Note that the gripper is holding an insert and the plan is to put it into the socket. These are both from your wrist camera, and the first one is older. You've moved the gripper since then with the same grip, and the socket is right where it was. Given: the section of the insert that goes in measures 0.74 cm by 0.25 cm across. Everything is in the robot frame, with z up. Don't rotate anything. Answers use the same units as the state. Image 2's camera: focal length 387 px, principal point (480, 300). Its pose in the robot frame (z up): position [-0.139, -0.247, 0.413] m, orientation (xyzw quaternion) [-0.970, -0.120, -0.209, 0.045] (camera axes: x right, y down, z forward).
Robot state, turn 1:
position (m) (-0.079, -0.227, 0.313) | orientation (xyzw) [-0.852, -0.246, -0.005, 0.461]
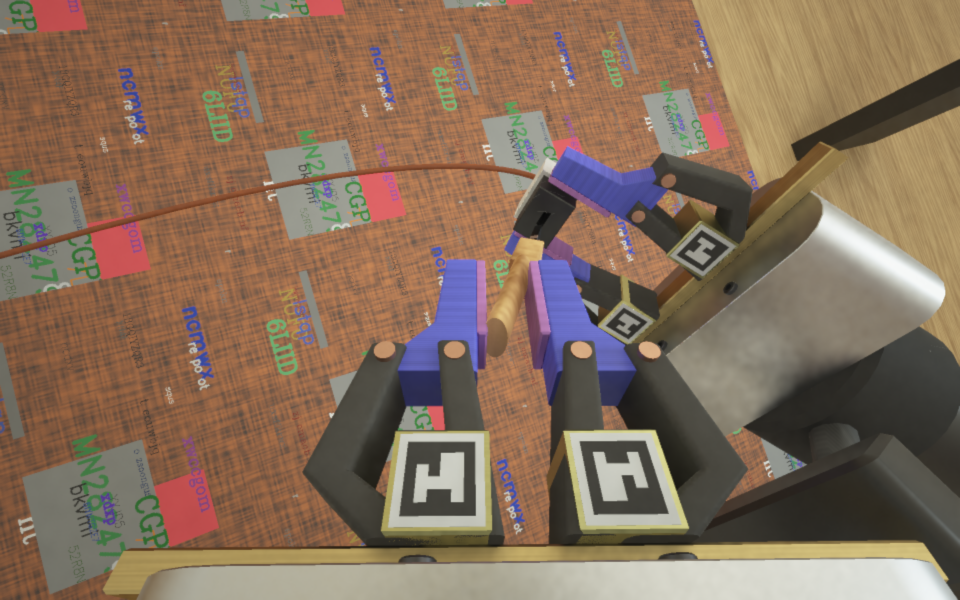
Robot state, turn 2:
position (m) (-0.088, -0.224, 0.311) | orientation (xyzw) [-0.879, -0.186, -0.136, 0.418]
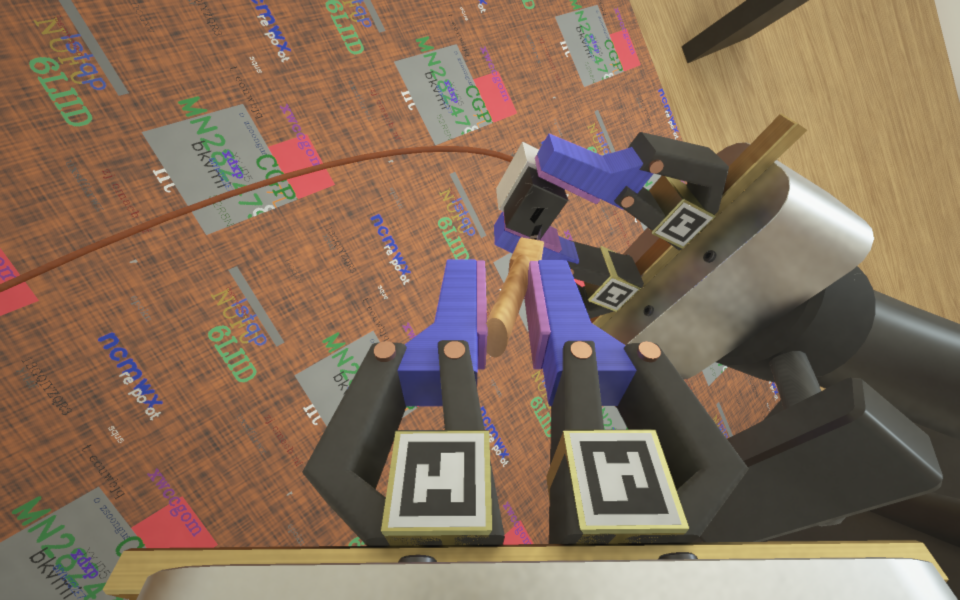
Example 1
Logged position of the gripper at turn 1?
(-0.079, -0.227, 0.313)

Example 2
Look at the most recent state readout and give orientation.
[-0.879, -0.186, -0.136, 0.418]

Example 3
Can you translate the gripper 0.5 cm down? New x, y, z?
(-0.088, -0.224, 0.306)

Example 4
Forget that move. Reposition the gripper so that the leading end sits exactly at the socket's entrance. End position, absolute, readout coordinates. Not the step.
(-0.087, -0.215, 0.305)
